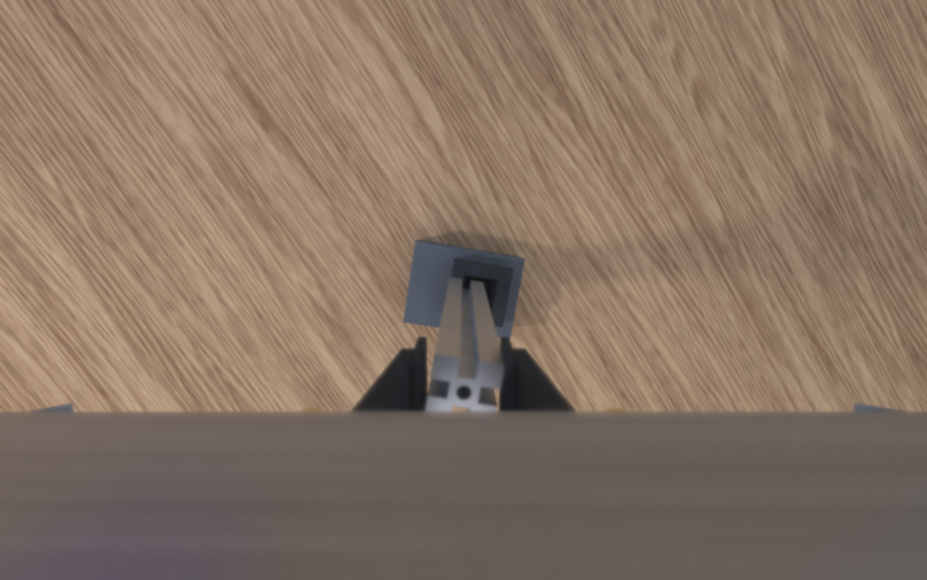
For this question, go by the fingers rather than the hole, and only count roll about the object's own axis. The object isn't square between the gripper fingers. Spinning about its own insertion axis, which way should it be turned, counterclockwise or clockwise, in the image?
counterclockwise

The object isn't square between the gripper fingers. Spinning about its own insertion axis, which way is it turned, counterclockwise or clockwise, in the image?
clockwise

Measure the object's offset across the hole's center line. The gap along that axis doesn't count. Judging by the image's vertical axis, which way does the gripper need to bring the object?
Down

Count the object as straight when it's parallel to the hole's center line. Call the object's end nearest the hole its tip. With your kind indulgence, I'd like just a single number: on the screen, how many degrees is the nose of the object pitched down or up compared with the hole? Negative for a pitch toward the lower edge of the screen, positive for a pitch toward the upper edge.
+3°

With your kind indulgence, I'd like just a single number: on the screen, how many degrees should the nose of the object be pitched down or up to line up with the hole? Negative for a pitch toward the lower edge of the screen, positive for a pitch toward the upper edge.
-3°

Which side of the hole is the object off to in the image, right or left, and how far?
Left, 7.5 mm

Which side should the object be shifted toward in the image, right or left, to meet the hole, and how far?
Right, 7.5 mm

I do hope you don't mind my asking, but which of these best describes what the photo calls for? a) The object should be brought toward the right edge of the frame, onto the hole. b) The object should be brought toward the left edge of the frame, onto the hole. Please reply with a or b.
a
